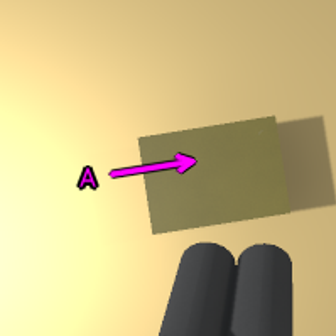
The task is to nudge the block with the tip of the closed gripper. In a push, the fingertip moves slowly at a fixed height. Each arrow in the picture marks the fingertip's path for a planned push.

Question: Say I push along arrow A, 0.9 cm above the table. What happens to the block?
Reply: It slides, and turns clockwise by about 10° (seen from above).
